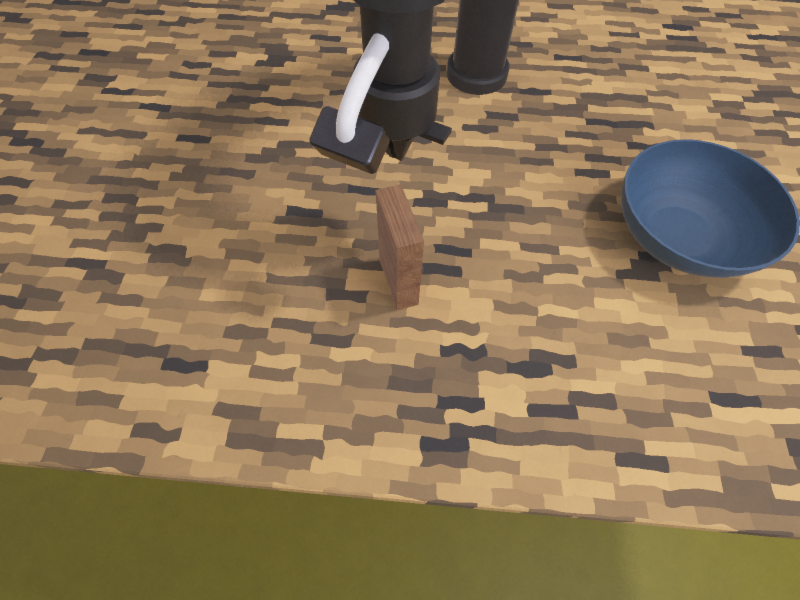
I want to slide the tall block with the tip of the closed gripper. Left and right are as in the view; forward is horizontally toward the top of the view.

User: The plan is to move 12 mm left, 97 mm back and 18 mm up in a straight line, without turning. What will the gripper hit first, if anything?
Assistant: Nothing
